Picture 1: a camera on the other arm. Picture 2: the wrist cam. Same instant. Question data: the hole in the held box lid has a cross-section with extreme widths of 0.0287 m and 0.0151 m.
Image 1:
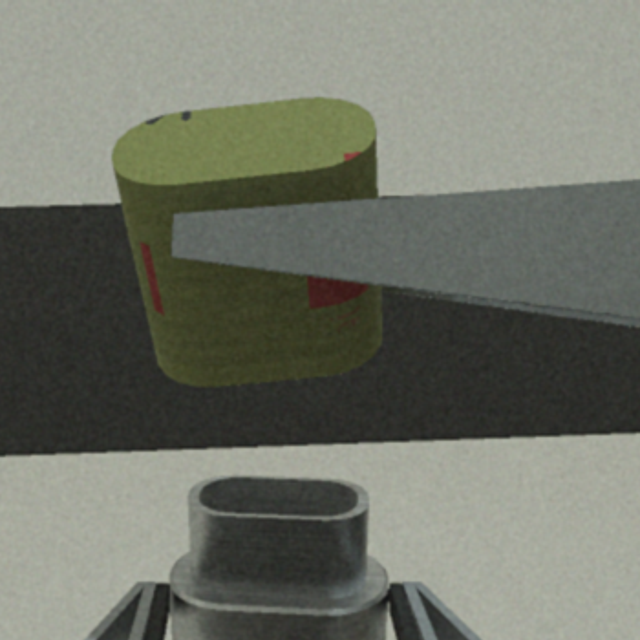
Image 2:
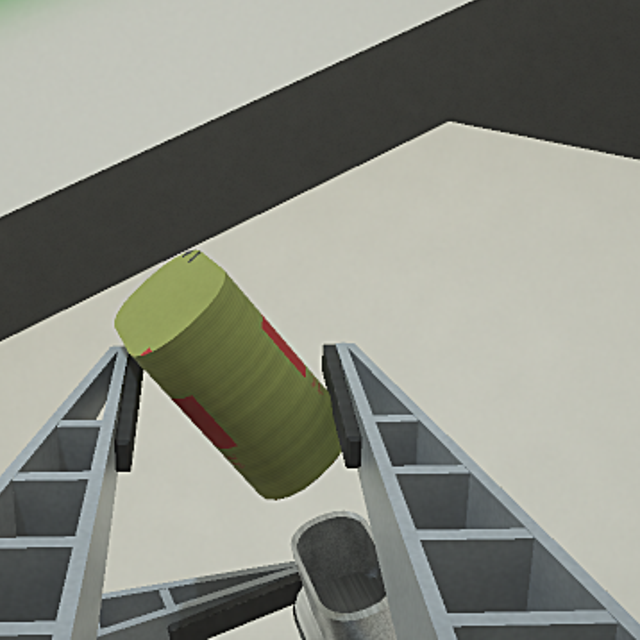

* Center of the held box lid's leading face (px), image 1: (268, 341)
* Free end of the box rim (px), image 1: (278, 496)
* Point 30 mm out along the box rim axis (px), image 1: (277, 304)
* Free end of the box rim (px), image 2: (342, 561)
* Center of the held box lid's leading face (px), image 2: (288, 436)
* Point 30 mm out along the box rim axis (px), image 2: (295, 409)
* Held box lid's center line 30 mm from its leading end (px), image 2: (169, 302)
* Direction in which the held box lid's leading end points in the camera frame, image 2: [0.62, 0.74, 0.27]
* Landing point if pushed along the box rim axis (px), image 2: (328, 562)
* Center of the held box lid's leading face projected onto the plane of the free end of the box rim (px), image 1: (269, 502)
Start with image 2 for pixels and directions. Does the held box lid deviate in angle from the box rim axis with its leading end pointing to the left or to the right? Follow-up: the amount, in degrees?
Right, 22°
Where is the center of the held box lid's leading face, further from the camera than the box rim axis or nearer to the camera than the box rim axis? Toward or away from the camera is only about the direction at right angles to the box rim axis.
Further
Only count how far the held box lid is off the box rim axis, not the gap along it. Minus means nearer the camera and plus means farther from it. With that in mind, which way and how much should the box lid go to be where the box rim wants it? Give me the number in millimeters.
-0.9 mm
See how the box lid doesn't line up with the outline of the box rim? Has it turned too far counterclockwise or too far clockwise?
counterclockwise
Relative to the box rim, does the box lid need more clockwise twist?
Yes.
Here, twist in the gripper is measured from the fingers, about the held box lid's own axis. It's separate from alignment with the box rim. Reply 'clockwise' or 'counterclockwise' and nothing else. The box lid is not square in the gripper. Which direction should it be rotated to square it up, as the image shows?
clockwise
